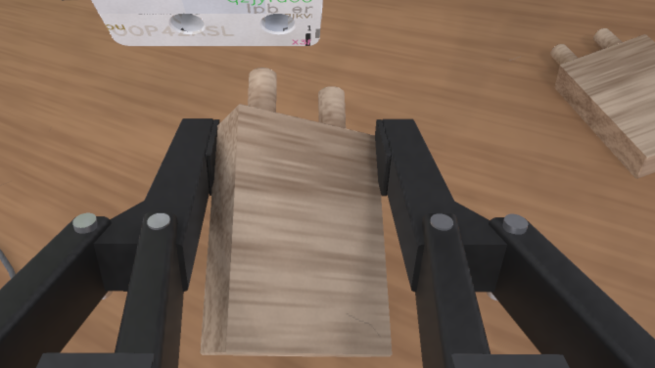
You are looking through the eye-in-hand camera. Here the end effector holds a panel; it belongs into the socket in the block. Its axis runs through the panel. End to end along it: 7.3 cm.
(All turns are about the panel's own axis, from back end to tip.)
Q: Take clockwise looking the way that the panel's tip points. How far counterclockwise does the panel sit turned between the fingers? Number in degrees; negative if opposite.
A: -28
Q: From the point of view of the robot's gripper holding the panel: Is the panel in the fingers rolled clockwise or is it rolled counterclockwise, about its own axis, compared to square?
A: Clockwise
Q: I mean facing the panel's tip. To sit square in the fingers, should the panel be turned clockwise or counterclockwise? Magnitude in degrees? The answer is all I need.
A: 28 degrees clockwise
